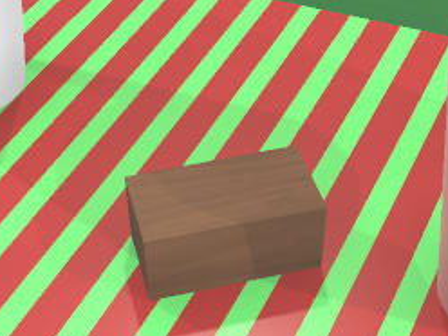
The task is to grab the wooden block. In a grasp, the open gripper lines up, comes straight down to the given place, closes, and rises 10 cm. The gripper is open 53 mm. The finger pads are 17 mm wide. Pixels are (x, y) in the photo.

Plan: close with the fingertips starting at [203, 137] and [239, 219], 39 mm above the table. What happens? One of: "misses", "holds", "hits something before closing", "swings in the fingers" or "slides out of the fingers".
misses
